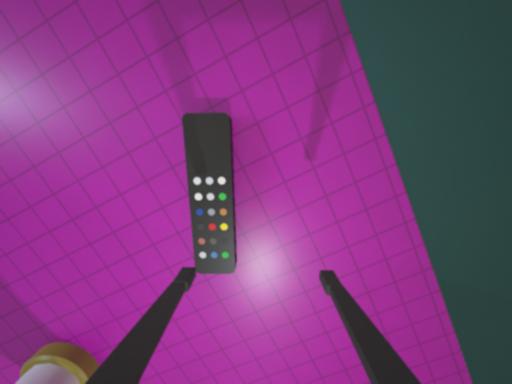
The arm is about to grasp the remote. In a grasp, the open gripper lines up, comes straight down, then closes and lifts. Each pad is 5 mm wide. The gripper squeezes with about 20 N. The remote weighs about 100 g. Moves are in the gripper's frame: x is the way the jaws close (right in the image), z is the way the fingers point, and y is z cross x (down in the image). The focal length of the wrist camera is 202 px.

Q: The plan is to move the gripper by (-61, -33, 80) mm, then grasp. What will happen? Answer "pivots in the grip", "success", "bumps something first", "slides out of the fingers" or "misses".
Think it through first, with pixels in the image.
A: Open fingertips: (160, 195) and (240, 196)
Their height above the table: 9 mm
Way in: clear.
The fingers overlap it by 9 mm from their tips.
Width at the pads: 43 mm
Once gripped, the pads press on it head-on.
Weight: about 100 g
Center of mass: (212, 198), 2 mm horizontally from the middle of where it's gripped
The pads can hold that.
Answer: success

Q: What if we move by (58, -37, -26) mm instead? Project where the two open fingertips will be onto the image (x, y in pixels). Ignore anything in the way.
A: (288, 240) and (453, 244)

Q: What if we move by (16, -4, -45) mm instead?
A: (201, 322) and (382, 326)
